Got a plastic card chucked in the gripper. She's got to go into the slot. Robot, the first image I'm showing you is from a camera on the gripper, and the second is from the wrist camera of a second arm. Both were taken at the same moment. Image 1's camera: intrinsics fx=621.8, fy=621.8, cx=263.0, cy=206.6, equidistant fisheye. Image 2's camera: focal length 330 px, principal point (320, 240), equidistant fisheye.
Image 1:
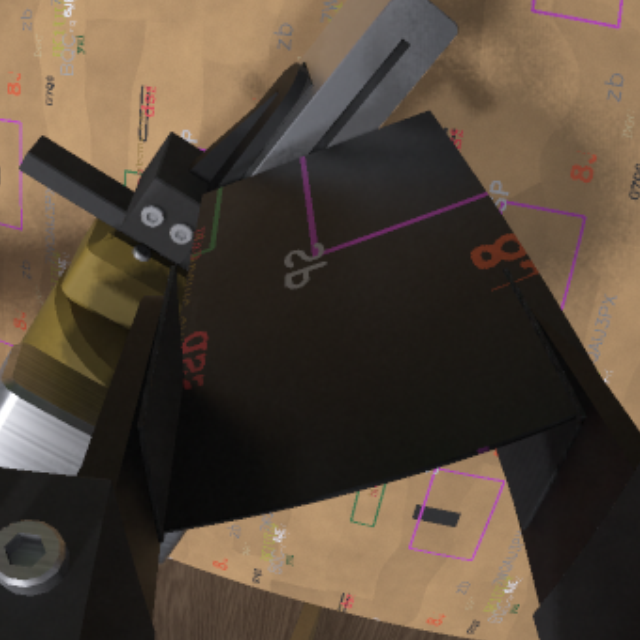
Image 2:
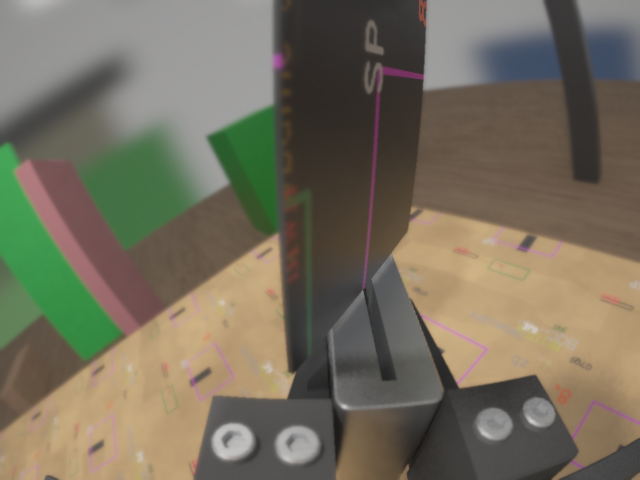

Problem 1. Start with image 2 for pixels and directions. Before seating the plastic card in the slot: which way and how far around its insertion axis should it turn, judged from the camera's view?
counterclockwise 32°
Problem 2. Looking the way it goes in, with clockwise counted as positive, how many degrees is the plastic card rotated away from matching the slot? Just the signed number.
+32
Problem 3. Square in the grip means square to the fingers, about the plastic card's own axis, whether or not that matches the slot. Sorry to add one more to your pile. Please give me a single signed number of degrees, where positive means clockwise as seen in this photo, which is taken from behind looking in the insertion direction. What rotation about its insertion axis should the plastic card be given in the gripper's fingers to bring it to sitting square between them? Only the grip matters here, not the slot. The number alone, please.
24
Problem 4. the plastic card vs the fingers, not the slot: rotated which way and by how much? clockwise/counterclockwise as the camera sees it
counterclockwise, 24°
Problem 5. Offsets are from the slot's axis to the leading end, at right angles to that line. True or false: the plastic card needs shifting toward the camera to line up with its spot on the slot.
False
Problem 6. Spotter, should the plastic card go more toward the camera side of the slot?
No
